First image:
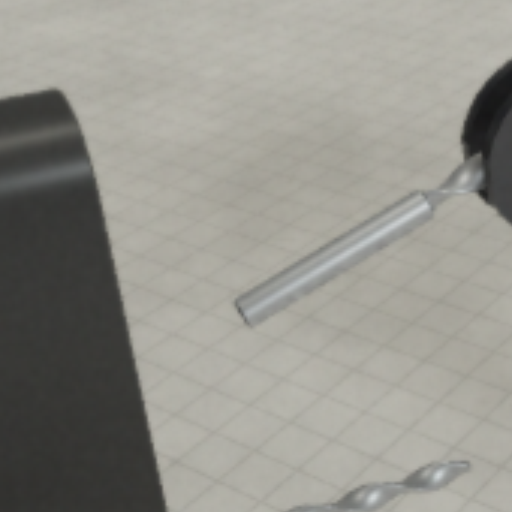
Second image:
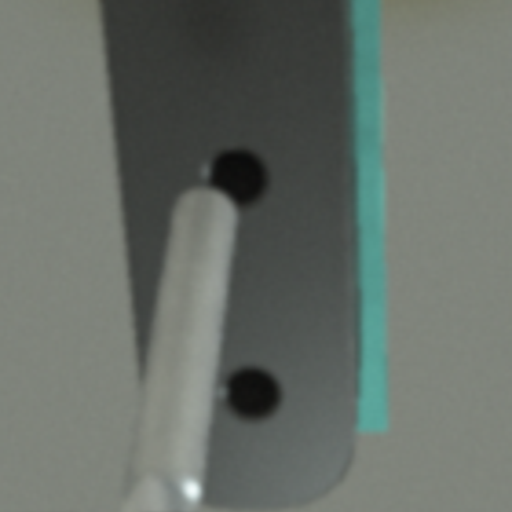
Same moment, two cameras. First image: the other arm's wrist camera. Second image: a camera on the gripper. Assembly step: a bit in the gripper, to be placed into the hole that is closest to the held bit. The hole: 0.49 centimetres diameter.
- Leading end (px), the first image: (240, 315)
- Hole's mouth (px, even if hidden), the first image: (120, 339)
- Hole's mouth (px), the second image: (236, 178)
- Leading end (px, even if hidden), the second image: (205, 211)
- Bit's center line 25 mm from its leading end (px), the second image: (167, 454)
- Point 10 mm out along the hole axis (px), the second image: (222, 209)
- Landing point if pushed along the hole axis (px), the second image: (229, 161)
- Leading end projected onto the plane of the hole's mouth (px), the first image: (122, 346)

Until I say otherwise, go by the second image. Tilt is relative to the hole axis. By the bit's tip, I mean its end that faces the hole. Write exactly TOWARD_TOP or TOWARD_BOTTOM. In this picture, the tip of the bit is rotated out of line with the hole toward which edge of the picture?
TOWARD_TOP

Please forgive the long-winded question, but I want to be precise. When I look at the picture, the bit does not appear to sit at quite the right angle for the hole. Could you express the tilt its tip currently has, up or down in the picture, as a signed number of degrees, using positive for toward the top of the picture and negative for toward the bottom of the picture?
+20°

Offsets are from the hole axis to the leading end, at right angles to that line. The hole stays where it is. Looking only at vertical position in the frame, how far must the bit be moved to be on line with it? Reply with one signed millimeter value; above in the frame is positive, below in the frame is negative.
-1.4 mm

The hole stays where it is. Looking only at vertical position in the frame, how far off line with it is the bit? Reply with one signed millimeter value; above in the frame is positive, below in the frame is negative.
+1.4 mm

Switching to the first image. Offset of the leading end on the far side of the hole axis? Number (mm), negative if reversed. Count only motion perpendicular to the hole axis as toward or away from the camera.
1.1
